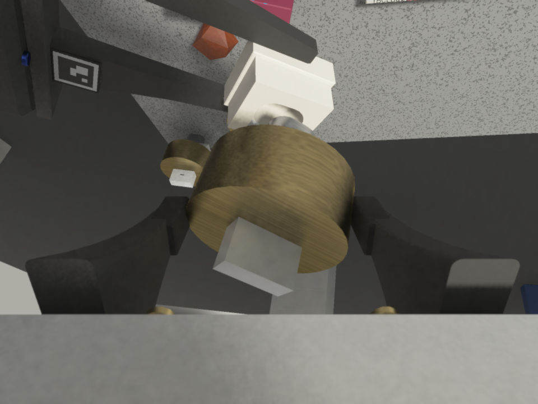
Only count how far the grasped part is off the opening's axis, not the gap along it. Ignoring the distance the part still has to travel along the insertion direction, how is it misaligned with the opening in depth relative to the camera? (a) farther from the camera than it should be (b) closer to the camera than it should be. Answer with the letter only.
b

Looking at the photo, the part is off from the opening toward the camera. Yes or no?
Yes

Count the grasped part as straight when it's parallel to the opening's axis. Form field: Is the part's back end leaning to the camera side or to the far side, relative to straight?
The back end leans 9.2° to the camera side.

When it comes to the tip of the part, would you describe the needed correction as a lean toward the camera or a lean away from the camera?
Toward

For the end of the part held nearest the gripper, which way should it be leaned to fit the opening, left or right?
right

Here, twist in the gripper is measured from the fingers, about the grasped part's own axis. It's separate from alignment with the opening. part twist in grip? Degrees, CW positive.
+29.5°

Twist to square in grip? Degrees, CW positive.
-29.5°

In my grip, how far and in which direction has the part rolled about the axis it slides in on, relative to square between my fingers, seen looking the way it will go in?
29.5° clockwise

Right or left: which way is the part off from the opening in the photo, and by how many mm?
Right, 4.7 mm

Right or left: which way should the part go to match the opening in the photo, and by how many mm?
Left, 4.7 mm

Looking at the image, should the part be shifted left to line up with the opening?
Yes
